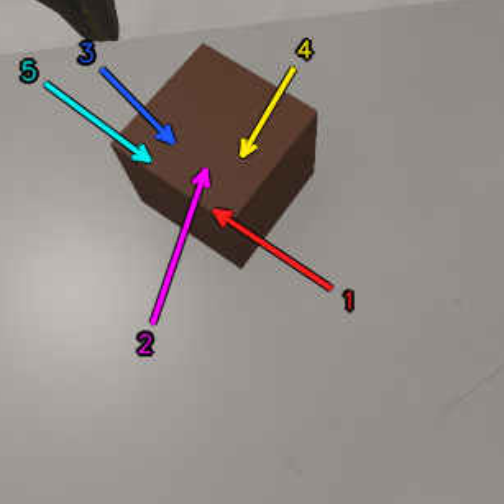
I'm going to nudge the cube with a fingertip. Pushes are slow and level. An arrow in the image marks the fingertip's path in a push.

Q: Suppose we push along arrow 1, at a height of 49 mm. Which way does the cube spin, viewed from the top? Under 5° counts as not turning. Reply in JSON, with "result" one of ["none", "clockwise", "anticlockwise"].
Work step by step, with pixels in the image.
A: The push goes from [329, 287] to [215, 211].
In the image, it goes mostly left.
The center of mass is at [222, 159]. Projected to the push's height, it's at [218, 139].
The push's line passes below the center of mass.
Pushing left, below the center of mass, turns it clockwise.
Answer: {"result": "clockwise"}
